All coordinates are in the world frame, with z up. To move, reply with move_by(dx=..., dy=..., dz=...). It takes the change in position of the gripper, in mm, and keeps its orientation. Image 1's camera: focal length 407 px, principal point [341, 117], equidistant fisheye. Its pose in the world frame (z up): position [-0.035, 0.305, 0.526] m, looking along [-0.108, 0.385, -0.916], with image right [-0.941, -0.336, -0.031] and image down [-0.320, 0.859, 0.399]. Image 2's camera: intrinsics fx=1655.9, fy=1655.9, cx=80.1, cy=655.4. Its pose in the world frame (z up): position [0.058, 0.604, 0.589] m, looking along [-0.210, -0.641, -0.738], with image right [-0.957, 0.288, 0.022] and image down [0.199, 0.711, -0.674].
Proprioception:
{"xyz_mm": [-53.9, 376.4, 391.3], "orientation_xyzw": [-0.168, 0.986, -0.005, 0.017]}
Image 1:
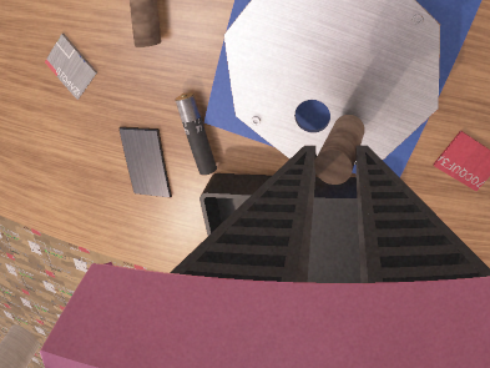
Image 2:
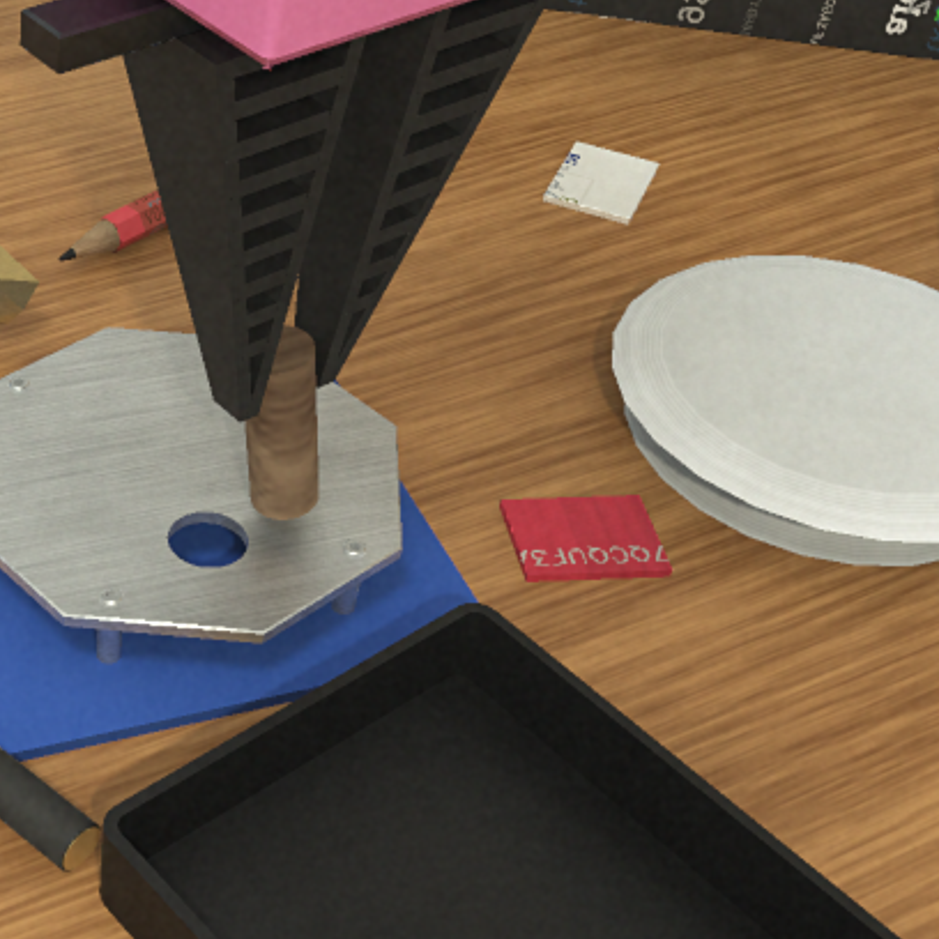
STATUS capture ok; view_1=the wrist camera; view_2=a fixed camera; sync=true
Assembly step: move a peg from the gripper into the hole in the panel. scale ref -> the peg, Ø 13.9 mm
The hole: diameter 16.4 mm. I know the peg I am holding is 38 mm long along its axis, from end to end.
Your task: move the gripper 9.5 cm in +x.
move_by(dx=95.0, dy=0.0, dz=0.0)
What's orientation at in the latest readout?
[-0.168, 0.986, -0.005, 0.017]
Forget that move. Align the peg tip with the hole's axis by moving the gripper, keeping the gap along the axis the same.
move_by(dx=16.9, dy=2.3, dz=0.0)
